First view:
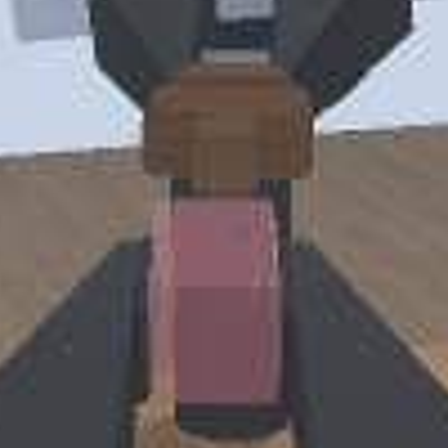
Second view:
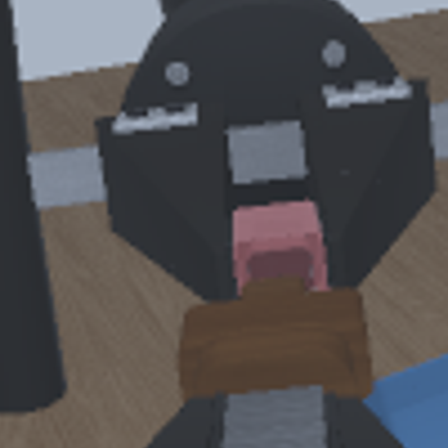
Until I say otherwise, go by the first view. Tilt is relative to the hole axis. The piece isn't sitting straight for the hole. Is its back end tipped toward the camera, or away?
Away

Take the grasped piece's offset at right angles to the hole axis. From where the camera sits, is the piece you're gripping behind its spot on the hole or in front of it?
In front

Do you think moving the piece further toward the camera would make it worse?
Yes

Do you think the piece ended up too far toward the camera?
Yes

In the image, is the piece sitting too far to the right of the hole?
Yes

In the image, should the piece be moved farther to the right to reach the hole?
No

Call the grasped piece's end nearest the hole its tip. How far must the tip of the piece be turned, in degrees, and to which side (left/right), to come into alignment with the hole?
2 degrees, right

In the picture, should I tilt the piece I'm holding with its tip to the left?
No
